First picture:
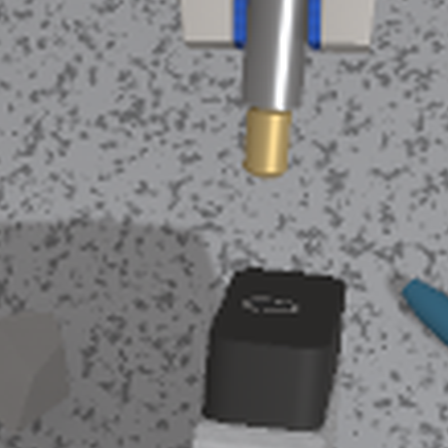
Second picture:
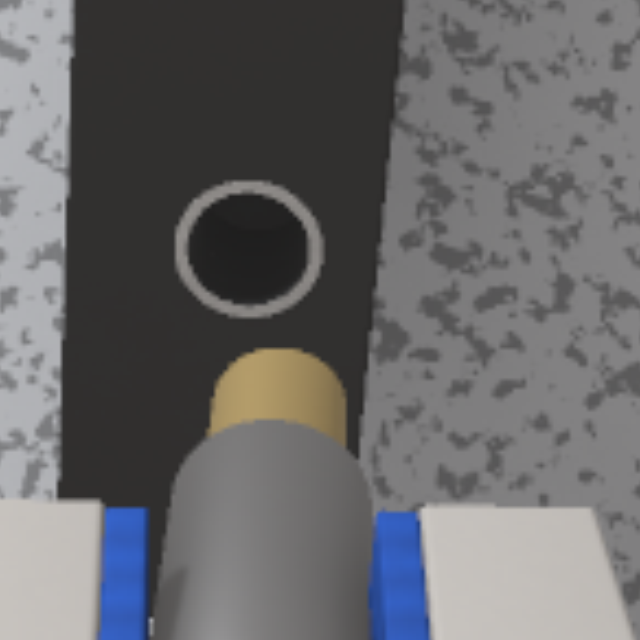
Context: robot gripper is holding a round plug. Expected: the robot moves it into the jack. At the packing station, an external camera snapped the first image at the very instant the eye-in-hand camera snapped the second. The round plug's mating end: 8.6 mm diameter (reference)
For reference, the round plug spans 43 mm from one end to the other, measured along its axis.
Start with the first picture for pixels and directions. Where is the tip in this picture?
x=264, y=175

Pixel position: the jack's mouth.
x=270, y=305

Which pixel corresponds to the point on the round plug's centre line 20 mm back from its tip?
x=273, y=73

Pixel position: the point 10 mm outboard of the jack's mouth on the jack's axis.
x=274, y=256

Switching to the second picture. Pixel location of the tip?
x=280, y=398

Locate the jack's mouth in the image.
x=248, y=249

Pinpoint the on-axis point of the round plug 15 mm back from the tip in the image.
x=270, y=517

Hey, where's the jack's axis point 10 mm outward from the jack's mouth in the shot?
x=241, y=308

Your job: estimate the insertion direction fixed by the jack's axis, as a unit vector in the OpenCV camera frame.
[0.07, -0.49, 0.87]

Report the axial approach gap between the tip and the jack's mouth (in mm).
26 mm

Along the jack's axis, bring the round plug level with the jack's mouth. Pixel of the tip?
x=294, y=231

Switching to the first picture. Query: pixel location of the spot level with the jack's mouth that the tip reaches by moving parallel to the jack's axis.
x=252, y=306

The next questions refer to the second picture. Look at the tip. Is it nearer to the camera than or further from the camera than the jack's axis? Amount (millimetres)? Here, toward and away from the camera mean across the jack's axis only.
nearer, 2 mm

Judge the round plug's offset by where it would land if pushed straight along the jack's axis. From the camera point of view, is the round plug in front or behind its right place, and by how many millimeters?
In front, 2 mm
